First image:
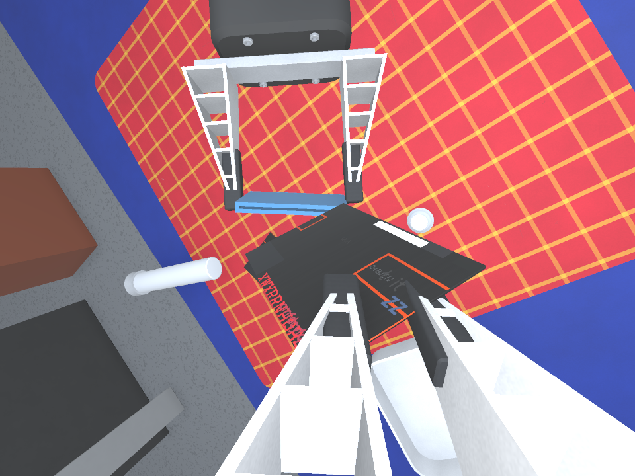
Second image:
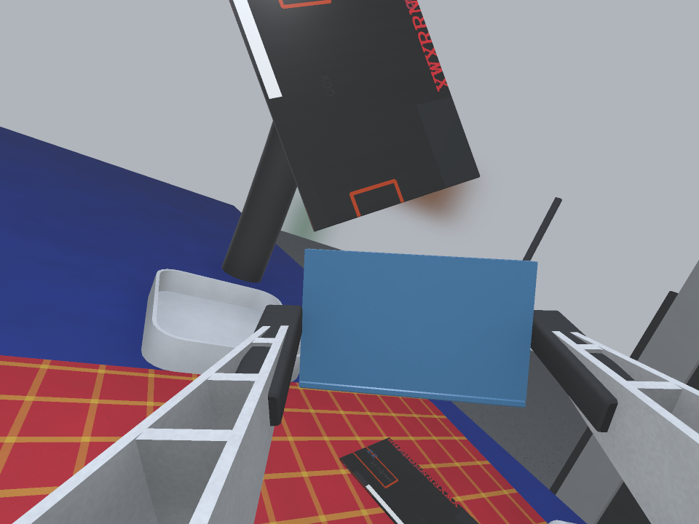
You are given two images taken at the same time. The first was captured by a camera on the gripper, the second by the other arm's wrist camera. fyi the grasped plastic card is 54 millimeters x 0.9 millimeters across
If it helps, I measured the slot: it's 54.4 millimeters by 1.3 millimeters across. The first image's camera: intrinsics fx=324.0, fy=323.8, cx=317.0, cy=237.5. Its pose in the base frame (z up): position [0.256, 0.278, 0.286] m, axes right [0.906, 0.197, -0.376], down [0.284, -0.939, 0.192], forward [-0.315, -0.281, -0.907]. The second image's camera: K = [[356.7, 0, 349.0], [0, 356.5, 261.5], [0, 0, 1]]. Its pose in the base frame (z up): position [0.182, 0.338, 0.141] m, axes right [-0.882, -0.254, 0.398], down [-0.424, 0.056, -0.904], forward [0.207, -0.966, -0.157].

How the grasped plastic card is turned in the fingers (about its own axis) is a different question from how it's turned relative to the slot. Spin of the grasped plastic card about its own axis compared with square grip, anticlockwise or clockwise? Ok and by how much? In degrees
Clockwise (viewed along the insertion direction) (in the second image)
anticlockwise, 24°
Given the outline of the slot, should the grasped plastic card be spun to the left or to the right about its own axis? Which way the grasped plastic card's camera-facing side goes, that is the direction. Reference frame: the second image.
left
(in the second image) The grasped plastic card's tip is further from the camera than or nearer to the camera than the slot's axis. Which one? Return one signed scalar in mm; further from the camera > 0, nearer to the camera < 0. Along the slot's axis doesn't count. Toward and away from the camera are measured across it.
6
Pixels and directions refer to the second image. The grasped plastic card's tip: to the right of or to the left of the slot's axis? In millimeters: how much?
left, 4 mm
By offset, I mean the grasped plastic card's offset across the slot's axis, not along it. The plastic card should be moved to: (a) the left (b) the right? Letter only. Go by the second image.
b
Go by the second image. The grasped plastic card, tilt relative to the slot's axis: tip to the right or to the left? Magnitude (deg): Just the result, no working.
right, 23°
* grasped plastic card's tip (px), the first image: (296, 228)
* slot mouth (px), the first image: (291, 209)
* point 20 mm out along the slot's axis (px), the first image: (286, 218)
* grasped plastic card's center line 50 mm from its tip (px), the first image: (341, 266)
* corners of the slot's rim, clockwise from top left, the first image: (240, 206), (341, 210), (341, 212), (241, 208)
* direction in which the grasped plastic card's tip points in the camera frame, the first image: [-0.37, -0.29, 0.88]
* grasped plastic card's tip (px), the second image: (403, 202)
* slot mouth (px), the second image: (416, 254)
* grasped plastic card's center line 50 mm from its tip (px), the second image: (342, 31)
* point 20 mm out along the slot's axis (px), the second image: (421, 177)
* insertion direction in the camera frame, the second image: [-0.05, 1.00, 0.06]
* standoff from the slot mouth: 14 mm
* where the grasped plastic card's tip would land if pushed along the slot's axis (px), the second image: (400, 253)
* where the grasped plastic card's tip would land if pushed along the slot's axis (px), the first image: (298, 221)
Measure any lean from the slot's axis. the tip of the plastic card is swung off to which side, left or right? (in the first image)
left
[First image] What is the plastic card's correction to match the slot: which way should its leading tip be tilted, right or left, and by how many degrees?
Right, 23 degrees
